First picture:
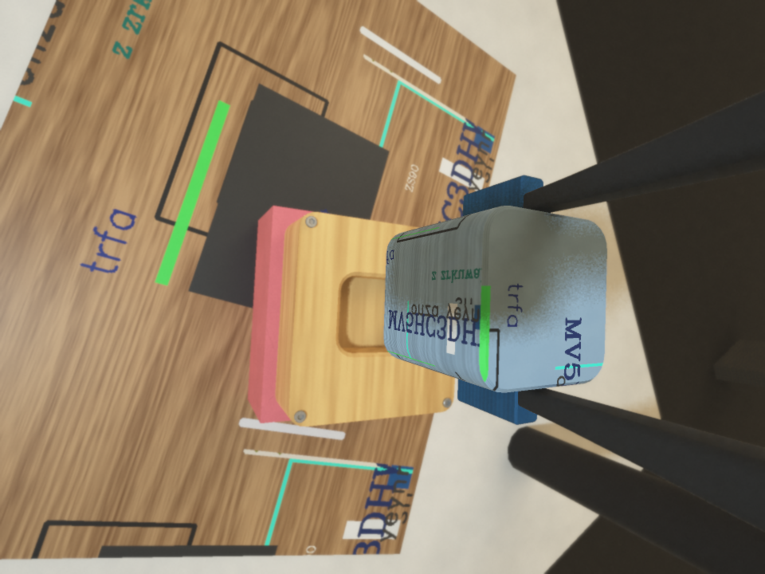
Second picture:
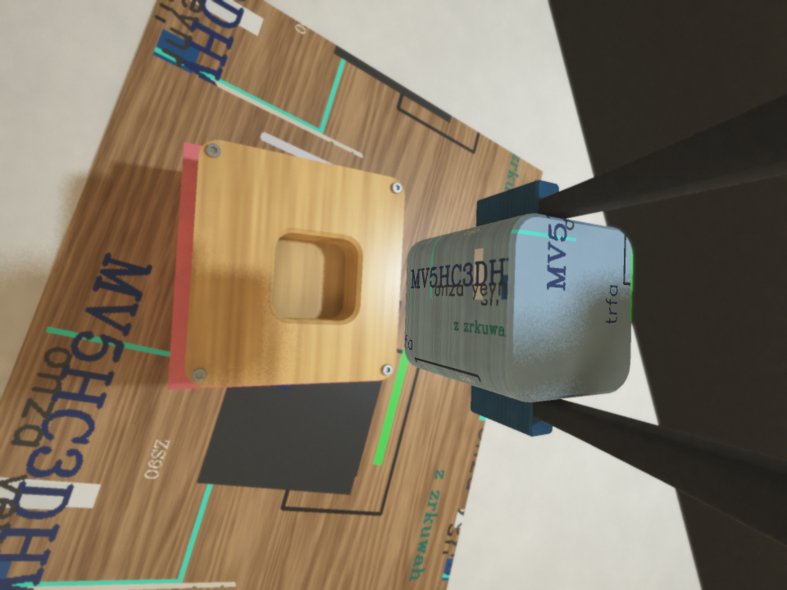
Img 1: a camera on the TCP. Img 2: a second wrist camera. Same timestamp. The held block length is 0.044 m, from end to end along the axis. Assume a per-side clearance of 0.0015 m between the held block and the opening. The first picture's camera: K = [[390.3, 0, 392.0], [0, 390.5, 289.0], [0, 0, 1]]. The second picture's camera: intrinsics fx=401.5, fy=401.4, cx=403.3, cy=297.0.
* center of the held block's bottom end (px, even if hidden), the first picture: (437, 296)
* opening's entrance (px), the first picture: (376, 315)
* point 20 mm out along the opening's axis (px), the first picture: (394, 317)
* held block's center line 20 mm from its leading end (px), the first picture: (479, 297)
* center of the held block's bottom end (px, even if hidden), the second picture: (458, 305)
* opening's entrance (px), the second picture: (318, 277)
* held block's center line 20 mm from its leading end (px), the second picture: (502, 306)
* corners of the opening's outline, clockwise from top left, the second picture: (276, 229), (360, 240), (355, 321), (271, 318)
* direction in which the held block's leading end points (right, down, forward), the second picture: [-0.46, 0.00, 0.89]
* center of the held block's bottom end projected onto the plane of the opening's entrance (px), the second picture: (357, 301)
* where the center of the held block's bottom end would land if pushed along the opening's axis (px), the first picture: (341, 293)
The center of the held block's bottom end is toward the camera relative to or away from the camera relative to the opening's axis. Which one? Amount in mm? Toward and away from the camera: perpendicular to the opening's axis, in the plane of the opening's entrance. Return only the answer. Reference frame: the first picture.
toward, 21.1 mm
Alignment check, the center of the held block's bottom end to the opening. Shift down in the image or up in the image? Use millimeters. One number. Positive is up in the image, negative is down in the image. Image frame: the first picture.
-9.6
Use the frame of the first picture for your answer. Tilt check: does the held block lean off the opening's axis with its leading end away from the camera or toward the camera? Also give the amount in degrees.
0°
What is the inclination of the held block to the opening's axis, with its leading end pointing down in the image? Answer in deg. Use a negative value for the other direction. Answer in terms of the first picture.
0
